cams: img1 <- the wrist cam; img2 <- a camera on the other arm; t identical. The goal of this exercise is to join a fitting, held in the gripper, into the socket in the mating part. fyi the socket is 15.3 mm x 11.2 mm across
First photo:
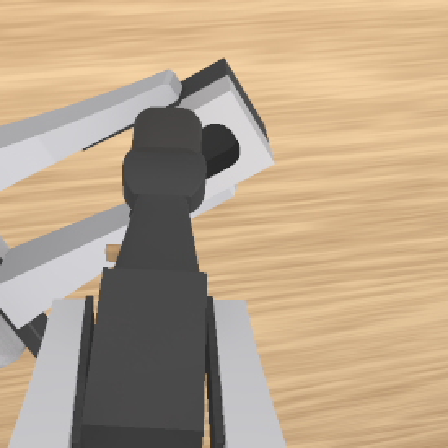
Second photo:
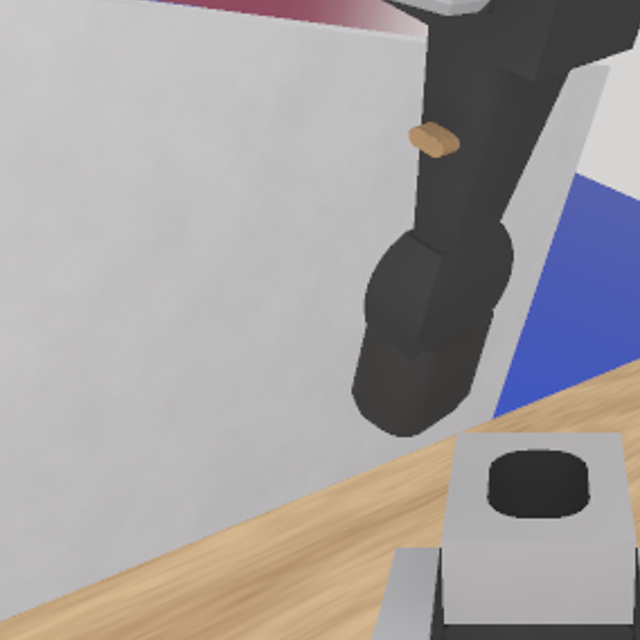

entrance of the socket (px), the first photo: (204, 153)
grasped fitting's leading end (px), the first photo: (168, 121)
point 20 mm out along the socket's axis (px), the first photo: (208, 195)
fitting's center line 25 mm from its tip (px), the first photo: (161, 215)
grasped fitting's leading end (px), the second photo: (408, 402)
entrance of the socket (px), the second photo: (538, 482)
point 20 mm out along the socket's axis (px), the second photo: (538, 315)
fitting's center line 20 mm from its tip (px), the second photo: (450, 248)
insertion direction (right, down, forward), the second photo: [0.00, 0.93, 0.38]
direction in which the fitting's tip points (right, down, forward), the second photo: [-0.27, 0.79, 0.56]
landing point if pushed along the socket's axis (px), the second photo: (412, 485)
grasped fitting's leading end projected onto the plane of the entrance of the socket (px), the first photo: (168, 103)
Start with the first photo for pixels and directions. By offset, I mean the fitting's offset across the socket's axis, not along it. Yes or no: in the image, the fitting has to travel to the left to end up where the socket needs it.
No
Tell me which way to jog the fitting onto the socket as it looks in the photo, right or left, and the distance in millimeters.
Right, 7 millimeters
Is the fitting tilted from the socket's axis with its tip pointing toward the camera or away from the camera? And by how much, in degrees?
19.8° toward
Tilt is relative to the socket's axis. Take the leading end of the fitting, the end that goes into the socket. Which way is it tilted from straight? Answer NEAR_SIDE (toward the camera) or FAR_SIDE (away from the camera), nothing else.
NEAR_SIDE
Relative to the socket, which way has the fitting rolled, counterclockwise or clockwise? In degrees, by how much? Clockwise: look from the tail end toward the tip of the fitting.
32.4° clockwise
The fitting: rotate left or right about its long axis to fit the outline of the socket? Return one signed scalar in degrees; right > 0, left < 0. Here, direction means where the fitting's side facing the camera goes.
-32.4
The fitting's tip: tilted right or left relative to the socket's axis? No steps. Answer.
right
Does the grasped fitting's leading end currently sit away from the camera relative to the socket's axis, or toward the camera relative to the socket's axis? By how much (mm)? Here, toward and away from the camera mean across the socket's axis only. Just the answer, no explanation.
12 mm toward
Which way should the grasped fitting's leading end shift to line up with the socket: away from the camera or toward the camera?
away
